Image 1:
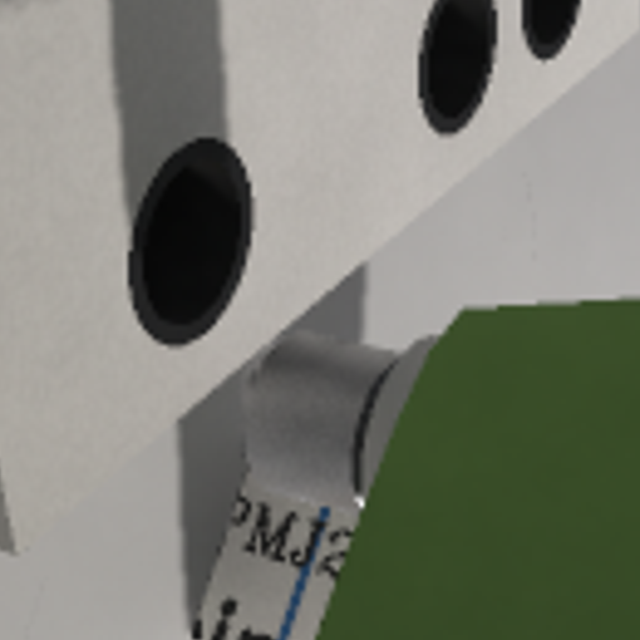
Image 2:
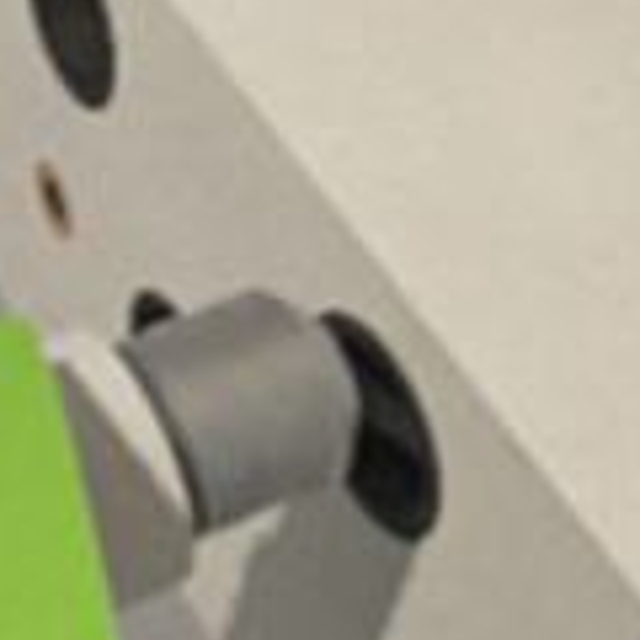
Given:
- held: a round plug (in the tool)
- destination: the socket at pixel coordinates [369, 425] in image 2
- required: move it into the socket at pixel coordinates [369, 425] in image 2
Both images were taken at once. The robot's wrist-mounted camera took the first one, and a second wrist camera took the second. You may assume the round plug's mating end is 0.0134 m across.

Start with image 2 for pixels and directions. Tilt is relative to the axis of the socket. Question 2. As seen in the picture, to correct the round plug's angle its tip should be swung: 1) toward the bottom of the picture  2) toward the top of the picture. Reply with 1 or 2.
1

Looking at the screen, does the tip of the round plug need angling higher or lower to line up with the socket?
Lower

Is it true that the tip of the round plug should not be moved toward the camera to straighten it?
Yes

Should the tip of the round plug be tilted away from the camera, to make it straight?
Yes

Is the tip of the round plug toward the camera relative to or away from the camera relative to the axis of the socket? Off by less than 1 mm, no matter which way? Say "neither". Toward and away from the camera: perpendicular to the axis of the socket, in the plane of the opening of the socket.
Toward

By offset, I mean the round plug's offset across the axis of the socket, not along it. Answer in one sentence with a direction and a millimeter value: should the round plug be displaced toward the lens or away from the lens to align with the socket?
It should be displaced 11.9 mm away from the lens.

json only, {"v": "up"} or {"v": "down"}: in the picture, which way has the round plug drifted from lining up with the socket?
{"v": "up"}
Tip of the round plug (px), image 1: [271, 408]
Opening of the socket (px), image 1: [193, 242]
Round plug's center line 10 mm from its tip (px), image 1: [375, 433]
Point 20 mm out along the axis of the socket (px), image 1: [407, 294]
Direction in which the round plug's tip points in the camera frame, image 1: [-0.90, -0.14, 0.41]
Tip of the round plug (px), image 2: [317, 373]
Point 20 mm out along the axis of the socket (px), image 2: [118, 523]
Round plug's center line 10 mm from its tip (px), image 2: [180, 431]
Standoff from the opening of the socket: 7.7 mm
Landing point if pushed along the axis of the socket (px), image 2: [419, 334]
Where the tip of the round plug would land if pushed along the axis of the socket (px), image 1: [194, 386]

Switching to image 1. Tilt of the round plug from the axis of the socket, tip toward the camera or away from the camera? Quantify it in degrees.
Away, 3 degrees
